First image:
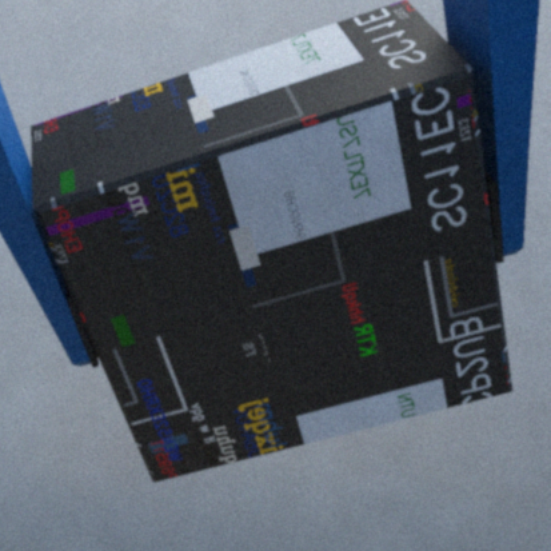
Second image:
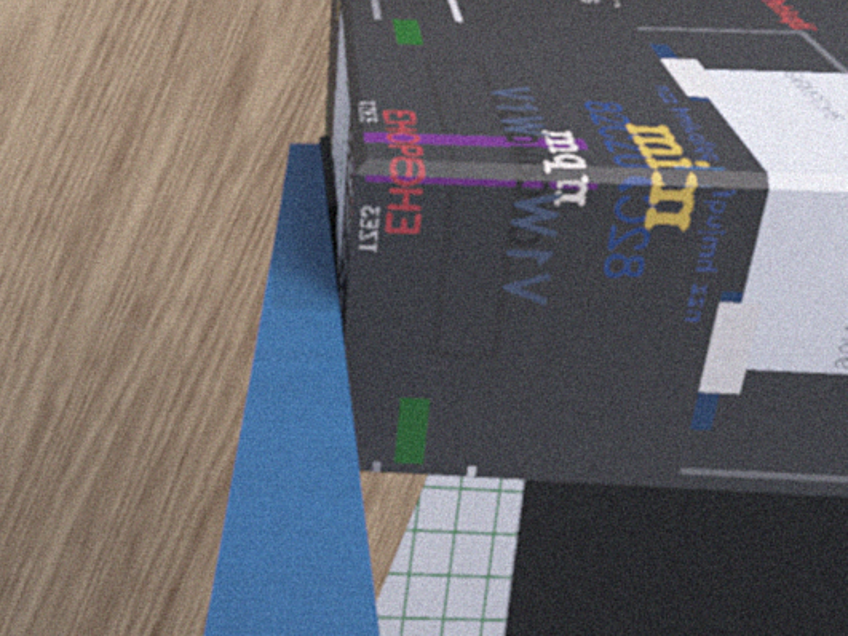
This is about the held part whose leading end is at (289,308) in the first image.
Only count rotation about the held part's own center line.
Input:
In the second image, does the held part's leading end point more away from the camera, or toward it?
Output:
away

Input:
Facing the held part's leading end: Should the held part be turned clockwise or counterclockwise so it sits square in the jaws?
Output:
clockwise
